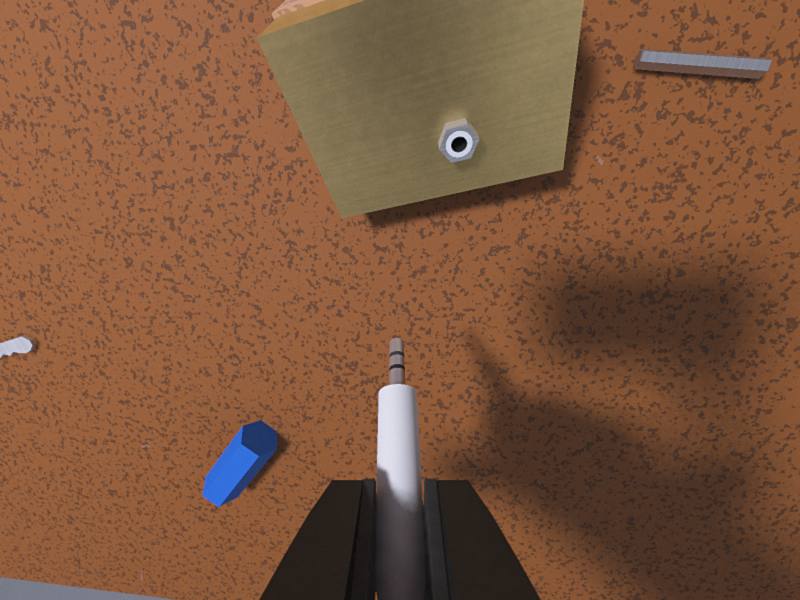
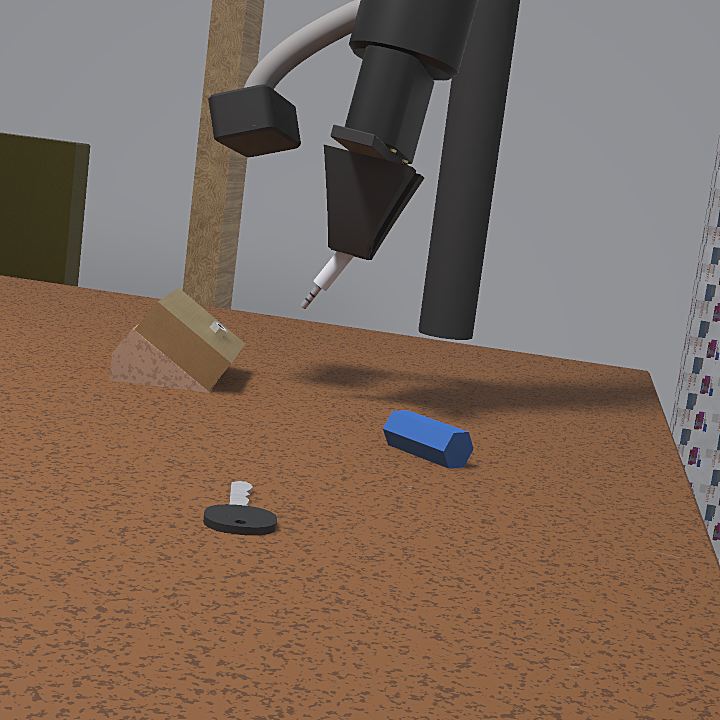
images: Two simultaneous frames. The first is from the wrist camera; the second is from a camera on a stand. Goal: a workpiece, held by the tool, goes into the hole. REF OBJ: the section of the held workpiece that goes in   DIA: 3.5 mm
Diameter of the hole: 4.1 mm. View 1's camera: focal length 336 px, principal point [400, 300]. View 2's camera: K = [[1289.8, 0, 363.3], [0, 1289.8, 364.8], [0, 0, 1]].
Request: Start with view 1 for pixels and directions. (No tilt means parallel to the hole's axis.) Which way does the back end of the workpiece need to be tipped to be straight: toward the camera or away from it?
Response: The back end needs to be tipped away from the camera.
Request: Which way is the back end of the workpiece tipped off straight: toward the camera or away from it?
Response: The back end is tipped toward the camera.
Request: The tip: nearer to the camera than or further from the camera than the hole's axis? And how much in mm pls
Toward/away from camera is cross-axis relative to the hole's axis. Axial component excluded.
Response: 27.9 mm further
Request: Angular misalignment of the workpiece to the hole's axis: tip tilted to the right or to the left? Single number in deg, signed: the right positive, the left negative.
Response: -1
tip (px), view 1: [396, 340]
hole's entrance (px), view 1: [459, 144]
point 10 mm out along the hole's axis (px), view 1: [463, 164]
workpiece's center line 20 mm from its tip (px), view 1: [398, 420]
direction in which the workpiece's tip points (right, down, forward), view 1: [-0.02, -0.75, 0.67]
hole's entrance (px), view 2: [220, 326]
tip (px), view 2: [302, 307]
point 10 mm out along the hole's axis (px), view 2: [232, 312]
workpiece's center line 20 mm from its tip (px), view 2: [327, 276]
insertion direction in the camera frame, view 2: [-0.65, 0.75, 0.14]
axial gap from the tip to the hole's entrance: 38.9 mm
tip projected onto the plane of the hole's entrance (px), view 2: [253, 364]
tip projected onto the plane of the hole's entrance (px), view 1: [397, 238]
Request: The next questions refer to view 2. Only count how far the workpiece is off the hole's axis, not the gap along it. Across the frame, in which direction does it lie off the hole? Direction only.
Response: right
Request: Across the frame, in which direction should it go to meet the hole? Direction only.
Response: left
